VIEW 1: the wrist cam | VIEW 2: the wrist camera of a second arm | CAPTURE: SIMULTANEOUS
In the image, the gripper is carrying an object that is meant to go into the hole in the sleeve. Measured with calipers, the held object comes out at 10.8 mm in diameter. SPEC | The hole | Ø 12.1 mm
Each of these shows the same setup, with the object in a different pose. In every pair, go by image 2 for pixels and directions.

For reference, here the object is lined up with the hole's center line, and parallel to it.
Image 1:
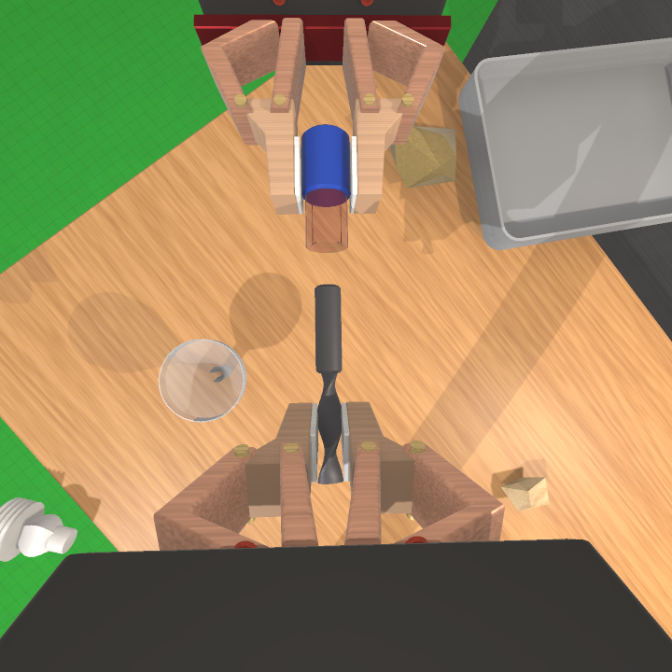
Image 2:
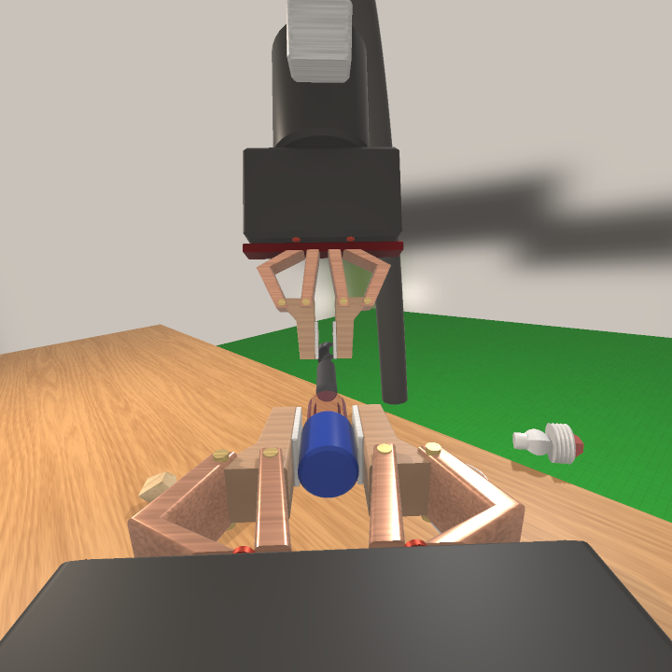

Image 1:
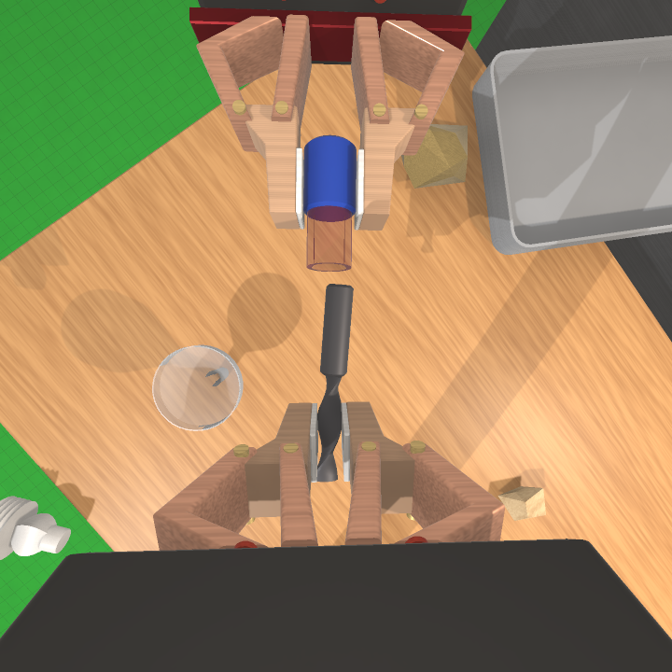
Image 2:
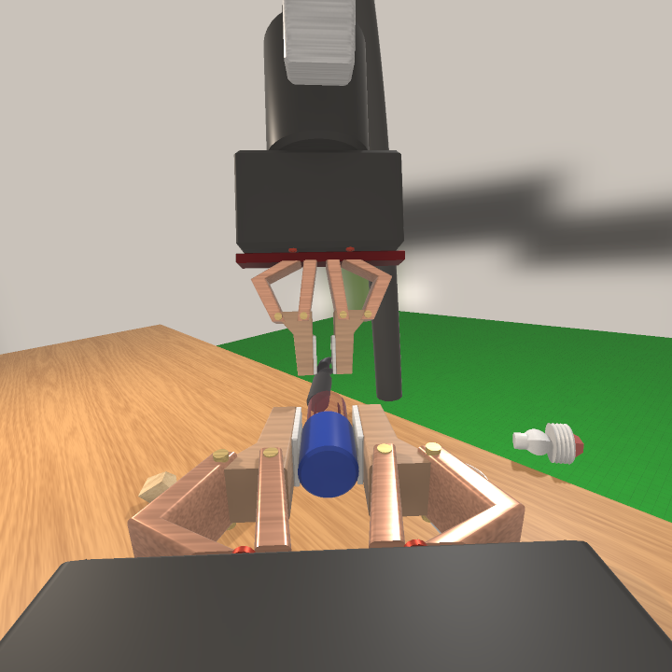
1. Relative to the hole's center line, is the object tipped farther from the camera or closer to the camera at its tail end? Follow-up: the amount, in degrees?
6° farther
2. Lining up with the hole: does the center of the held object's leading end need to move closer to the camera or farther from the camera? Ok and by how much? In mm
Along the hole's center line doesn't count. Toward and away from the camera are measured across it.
0.5 mm closer
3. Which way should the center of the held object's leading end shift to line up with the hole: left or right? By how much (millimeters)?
4.4 mm right
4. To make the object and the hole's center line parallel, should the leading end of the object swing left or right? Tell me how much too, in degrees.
4° right
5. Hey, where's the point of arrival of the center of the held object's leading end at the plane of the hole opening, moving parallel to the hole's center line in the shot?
(317, 409)

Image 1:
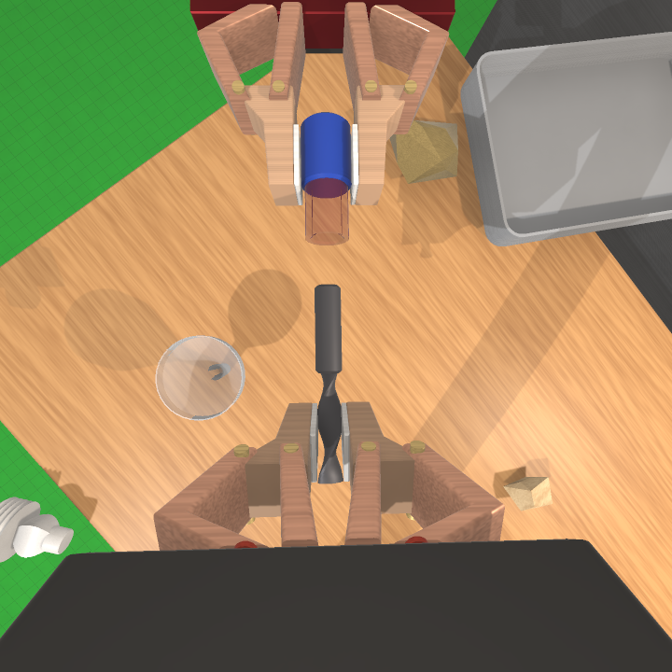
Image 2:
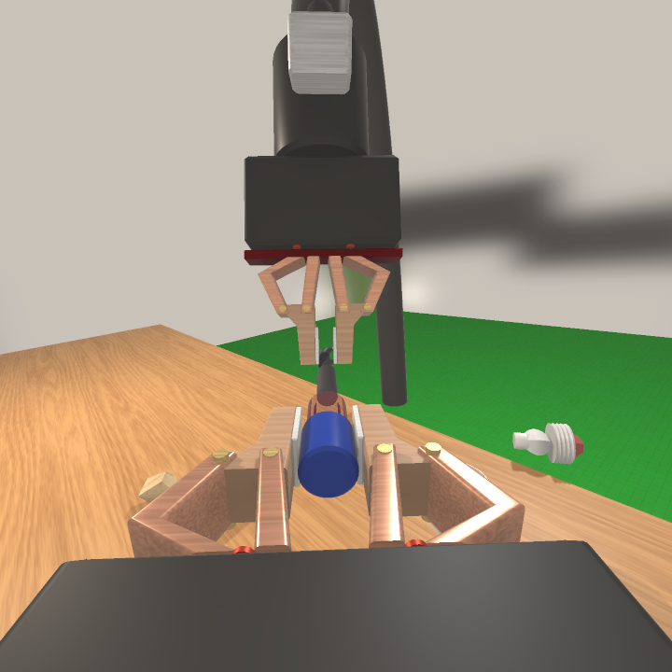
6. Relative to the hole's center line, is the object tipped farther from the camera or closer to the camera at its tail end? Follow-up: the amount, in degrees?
1° farther
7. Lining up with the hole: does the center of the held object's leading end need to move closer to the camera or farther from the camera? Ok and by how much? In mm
3.5 mm closer
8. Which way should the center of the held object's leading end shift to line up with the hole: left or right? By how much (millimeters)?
0.2 mm left
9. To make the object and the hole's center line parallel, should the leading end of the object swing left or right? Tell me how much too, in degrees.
0°
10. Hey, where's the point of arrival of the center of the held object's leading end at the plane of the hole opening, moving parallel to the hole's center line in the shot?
(327, 415)

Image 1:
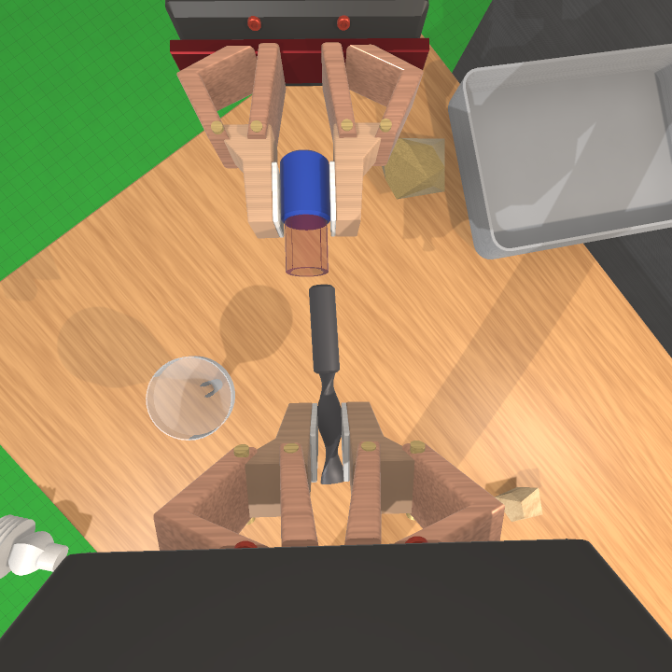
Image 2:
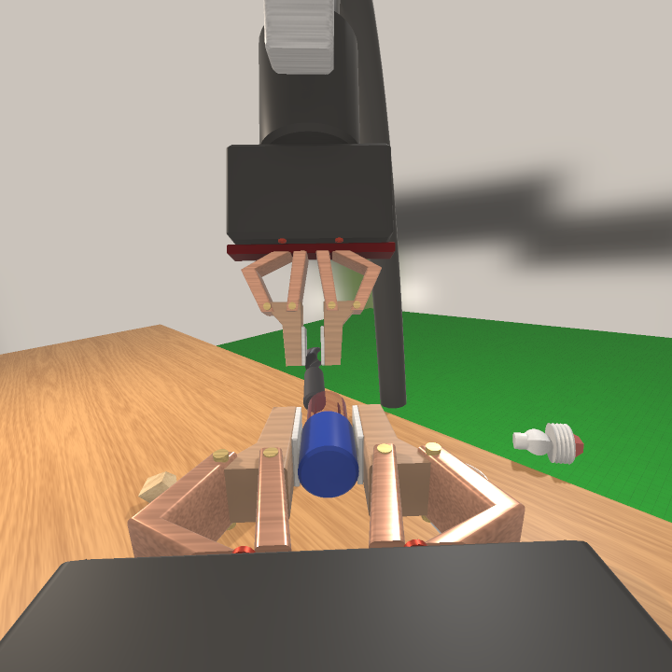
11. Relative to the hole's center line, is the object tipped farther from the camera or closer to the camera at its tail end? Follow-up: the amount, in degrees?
0°
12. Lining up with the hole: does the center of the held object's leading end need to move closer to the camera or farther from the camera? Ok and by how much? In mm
0.5 mm closer
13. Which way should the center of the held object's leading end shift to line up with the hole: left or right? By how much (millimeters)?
5.8 mm right
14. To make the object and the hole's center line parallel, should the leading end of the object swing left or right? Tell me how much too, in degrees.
2° left
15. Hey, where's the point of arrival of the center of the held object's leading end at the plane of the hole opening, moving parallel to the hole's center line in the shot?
(314, 409)
